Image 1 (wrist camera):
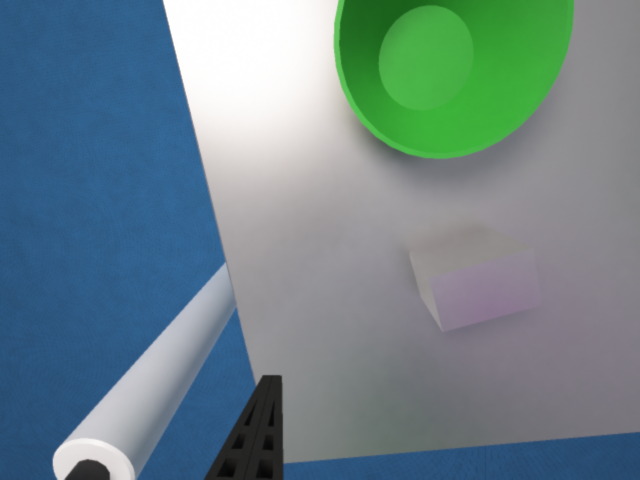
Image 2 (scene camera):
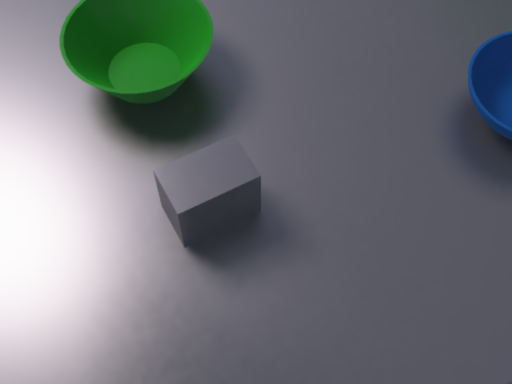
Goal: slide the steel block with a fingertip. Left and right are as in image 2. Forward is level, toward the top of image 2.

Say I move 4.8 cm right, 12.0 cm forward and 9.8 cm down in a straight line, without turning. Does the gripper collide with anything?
No
